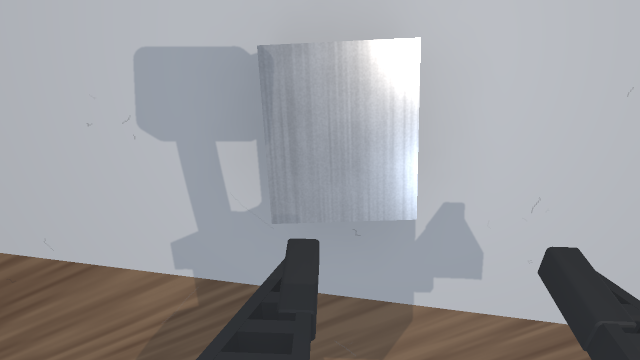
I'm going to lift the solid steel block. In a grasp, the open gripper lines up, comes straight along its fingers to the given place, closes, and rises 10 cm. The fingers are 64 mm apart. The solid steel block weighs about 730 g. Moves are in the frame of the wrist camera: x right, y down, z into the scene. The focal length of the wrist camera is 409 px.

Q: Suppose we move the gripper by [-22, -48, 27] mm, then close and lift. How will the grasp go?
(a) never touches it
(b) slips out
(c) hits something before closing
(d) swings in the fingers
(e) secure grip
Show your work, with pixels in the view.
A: Open fingertips: [256, 106] and [436, 110]
Their height above the table: 18 mm
Way in: clear.
The fingers overlap it by 14 mm from their tips.
Width at the pads: 51 mm
Once gripped, the pads press on it head-on.
Weight: about 730 g
Center of mass: [340, 129]
The pads can hold that.
Answer: e
